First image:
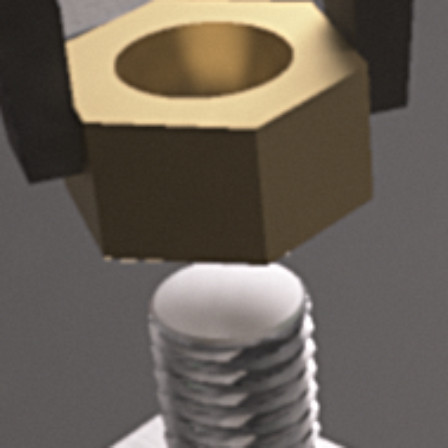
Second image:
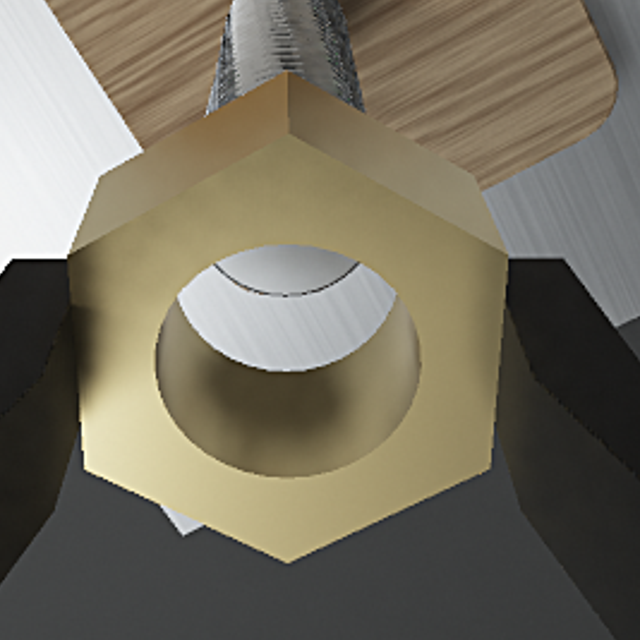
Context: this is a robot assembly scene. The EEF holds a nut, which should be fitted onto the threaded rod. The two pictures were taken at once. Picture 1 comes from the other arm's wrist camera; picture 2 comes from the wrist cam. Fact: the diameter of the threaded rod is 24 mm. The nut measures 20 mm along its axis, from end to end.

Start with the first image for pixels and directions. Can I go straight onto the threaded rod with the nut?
Yes. It's lined up and straight, so guide it straight on.
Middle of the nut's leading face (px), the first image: [217, 193]
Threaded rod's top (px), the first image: [228, 297]
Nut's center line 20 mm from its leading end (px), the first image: [204, 61]
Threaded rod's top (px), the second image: [285, 213]
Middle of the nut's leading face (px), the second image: [286, 272]
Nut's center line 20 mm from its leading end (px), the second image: [287, 364]
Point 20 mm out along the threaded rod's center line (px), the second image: [286, 284]
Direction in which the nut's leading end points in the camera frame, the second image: [-0.01, -0.41, 0.91]
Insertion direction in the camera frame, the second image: [0.00, -0.41, 0.91]
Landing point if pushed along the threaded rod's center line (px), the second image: [286, 212]
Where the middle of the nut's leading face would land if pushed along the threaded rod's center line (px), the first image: [227, 297]
